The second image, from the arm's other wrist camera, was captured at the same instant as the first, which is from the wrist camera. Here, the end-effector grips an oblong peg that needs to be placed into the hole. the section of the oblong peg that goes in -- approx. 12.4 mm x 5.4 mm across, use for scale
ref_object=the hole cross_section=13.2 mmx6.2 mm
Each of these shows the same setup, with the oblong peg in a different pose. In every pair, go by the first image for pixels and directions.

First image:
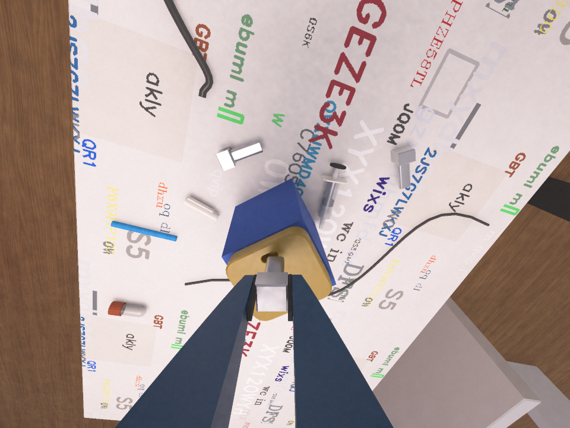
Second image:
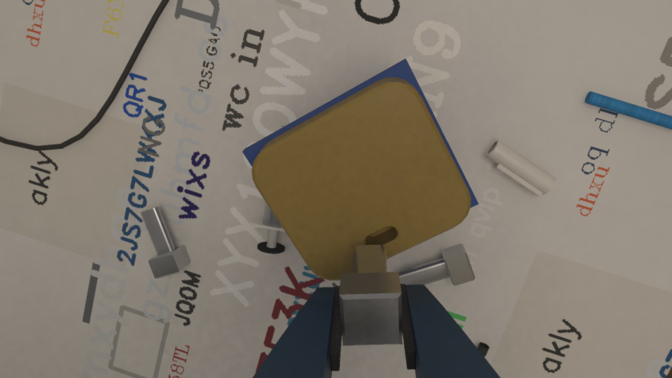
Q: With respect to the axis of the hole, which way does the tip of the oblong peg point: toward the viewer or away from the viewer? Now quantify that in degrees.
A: 0.0°

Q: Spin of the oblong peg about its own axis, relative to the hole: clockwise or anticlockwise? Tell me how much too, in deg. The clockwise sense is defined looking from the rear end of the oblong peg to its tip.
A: Clockwise, 26.0°

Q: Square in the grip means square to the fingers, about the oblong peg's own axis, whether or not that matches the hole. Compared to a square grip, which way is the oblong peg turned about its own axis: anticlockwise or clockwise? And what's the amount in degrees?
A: 0.0°

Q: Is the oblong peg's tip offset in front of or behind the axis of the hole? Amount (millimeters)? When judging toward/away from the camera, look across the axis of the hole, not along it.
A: In front, 2.4 mm

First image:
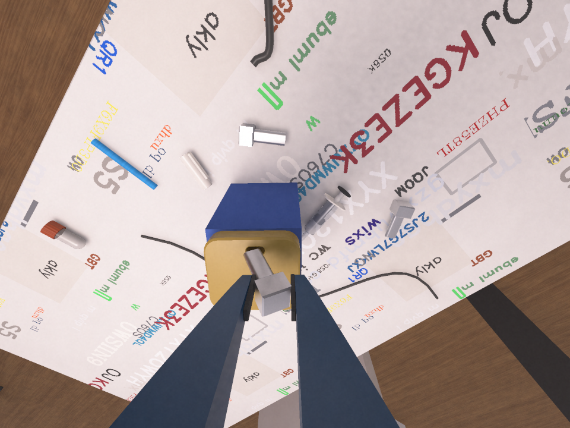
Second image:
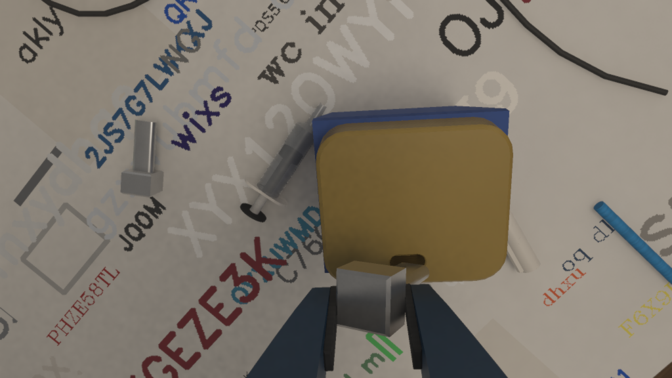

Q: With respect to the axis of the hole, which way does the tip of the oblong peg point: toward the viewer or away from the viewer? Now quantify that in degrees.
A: Toward, 8.3°

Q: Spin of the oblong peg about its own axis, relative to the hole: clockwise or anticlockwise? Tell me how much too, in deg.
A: Clockwise, 0.1°

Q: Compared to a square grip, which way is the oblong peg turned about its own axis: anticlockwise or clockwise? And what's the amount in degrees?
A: Clockwise, 3.9°

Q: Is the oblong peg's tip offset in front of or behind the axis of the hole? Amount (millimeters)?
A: In front, 0.3 mm

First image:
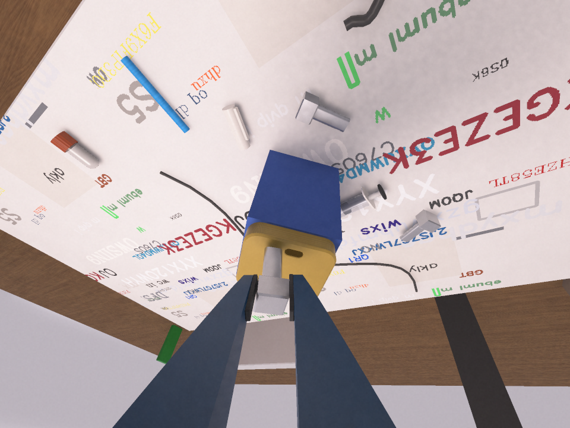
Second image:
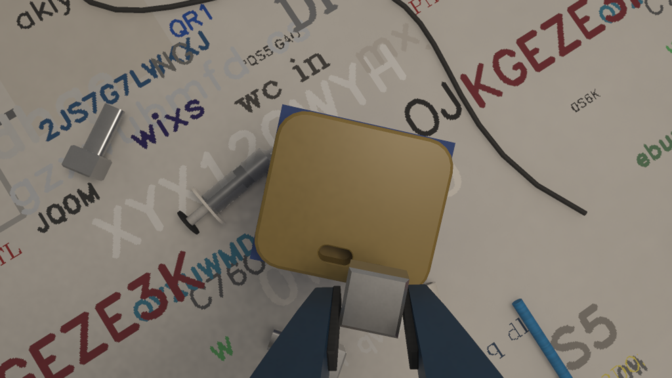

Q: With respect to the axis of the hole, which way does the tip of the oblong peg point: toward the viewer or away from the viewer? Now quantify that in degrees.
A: Toward, 0.4°

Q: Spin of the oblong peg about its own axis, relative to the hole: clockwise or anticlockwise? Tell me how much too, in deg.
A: Anticlockwise, 1.8°

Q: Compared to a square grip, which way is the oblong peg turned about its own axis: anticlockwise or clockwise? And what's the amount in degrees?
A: Clockwise, 13.1°

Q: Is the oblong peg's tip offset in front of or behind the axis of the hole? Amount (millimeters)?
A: In front, 4.1 mm

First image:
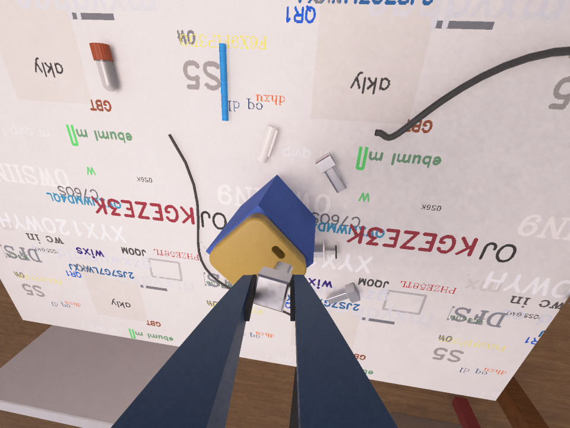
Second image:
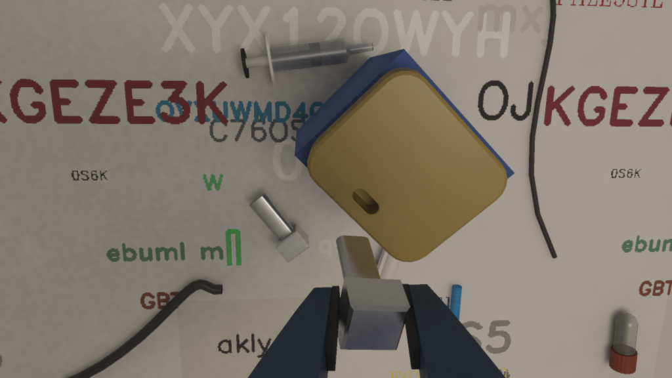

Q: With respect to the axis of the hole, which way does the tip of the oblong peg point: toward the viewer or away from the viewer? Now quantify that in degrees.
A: Away, 10.0°

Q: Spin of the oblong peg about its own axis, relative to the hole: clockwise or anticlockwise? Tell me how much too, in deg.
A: Anticlockwise, 36.9°

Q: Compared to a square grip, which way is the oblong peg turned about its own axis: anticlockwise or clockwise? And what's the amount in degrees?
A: Clockwise, 13.2°

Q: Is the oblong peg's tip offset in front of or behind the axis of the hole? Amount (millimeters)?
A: In front, 4.3 mm

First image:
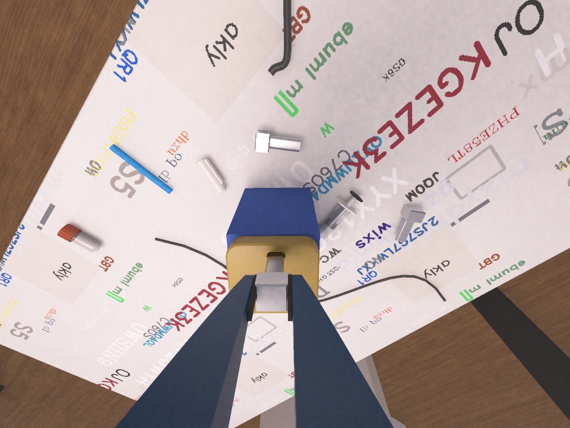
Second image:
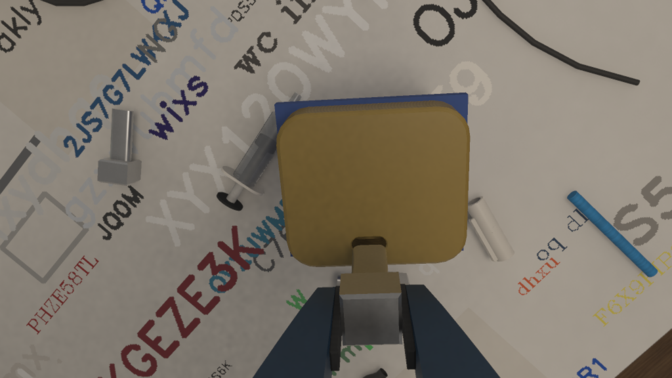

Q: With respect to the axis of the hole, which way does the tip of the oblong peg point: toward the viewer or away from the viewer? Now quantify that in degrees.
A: 0.0°

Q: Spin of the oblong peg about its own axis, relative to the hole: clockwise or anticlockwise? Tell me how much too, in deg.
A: 0.0°

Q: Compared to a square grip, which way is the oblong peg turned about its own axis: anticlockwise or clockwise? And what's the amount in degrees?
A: 0.0°

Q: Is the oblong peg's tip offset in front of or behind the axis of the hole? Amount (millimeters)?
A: 0.0 mm

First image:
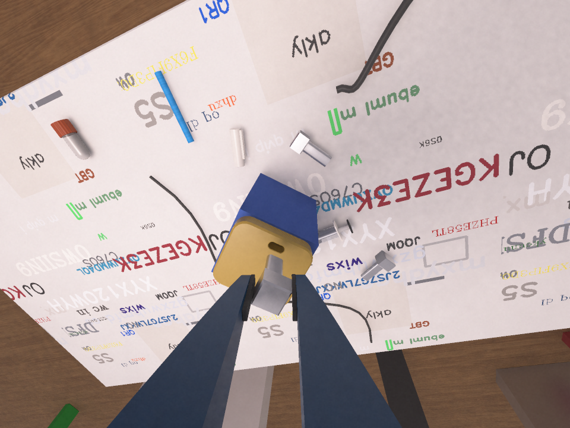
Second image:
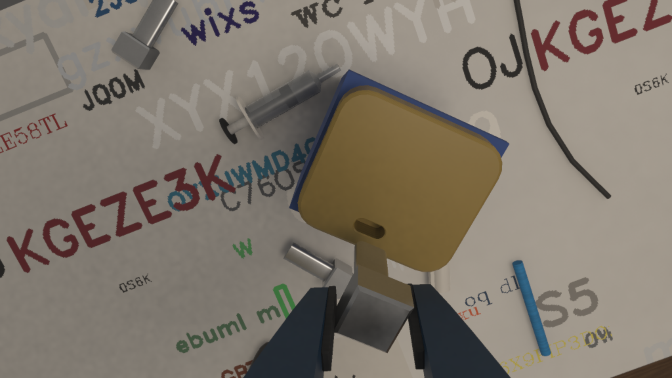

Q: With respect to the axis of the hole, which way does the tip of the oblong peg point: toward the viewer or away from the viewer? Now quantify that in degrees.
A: 0.0°

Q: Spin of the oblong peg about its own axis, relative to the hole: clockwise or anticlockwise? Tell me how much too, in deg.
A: 0.0°

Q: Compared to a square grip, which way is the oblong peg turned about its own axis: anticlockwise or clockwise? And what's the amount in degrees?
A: Clockwise, 27.1°

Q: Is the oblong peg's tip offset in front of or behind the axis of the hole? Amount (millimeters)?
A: 0.0 mm
